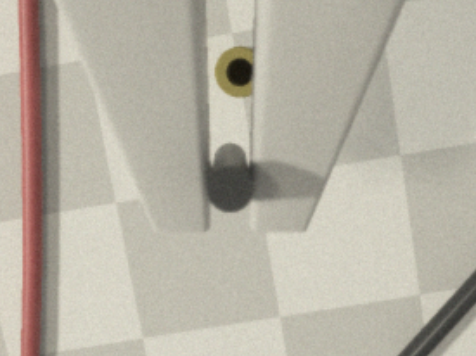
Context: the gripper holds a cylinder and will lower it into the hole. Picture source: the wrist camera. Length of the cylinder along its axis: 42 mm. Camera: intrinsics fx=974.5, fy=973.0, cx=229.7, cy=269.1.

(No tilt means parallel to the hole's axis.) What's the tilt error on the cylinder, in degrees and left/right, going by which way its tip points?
2° left
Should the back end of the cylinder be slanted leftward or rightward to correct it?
It should be slanted leftward.
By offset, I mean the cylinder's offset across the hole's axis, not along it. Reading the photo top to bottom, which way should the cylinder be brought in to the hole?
Toward the top
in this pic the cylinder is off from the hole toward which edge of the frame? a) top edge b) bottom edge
b
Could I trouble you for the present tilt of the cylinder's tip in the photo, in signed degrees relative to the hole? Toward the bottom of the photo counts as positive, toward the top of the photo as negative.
+2°
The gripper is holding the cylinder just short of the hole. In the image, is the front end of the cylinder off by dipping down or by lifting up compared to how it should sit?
down
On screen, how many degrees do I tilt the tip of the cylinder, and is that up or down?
2°, up
